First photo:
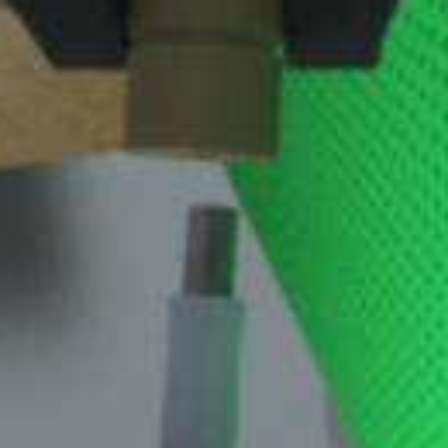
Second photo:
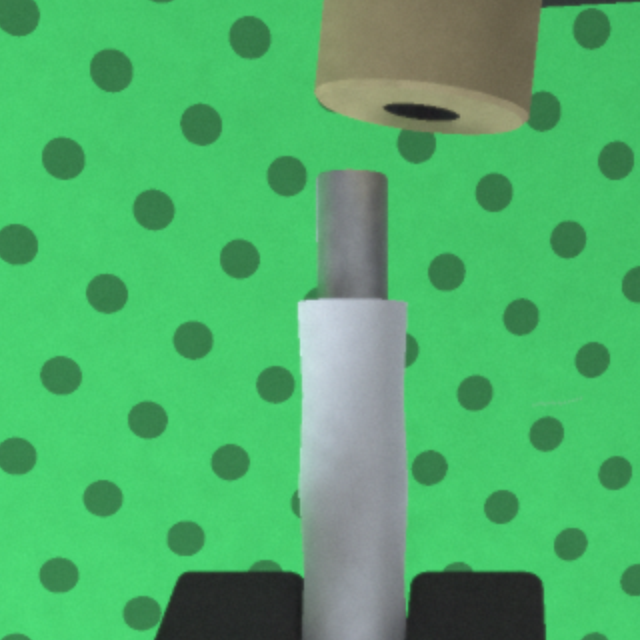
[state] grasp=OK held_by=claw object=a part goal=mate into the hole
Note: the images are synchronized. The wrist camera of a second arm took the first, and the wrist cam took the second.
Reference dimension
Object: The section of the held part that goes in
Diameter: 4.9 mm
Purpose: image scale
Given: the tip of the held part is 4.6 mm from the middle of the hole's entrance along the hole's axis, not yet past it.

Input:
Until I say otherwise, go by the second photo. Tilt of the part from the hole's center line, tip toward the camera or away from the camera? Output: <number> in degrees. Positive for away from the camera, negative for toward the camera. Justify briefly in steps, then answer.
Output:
If it were straight, the part would be seen about 82° from end-on
It's seen about 80° from end-on
Its tail end leans 82 - 80 = 2° toward the camera, so its tip points away from the camera
Answer: 2
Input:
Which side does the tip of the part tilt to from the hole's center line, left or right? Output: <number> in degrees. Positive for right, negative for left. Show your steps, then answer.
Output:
Tip at [352, 175]
30 mm back along its center line: [354, 609]
If it were straight, that would be at [307, 605]
The difference has a component of 47.1 px right
At about 14.38 px/mm, that's 47.1 / 14.38 = 3.3 mm
Its tail end leans asin(3.3 / 30) = 6° that way, so its tip points left
Answer: -6
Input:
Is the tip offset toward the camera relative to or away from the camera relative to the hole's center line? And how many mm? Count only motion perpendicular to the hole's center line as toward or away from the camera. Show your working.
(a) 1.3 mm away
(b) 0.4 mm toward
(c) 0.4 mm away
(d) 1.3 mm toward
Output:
The second photo: tip at [352, 175], hole at [421, 112]
The first photo: tip at [214, 207], hole at [200, 158]
Let g be the gap along the axis, d the offset away from the second photo's camera, and s the offset to the right in the second photo
s ≈ -4.3 mm
In the second photo it looks 4.7 mm out along the axis: 0.98 g + 0.2 d = 4.7
In the first photo it looks 1.6 mm across the axis (right is positive): 1.0 d - 0.07 s = 1.6
Solving: g = 4.5 mm, d = 1.3 mm
Answer: a
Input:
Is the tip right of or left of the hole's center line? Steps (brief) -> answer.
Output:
Tip at [352, 175], hole at [421, 112]
Gap along the axis ≈ 4.6 mm
Pushed straight in, it lands at [358, 108]
Its miss has a component of 62.6 px left
Scale that way ≈ 14.72 px/mm
Offset = 62.6 / 14.72 = 4.3 mm
Answer: left
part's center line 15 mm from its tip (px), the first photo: [203, 362]
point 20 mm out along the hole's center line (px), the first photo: [191, 370]
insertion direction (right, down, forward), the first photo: [0.04, -0.99, 0.14]
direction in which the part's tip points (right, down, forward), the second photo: [0.00, -1.00, -0.04]
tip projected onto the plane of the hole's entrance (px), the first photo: [216, 160]
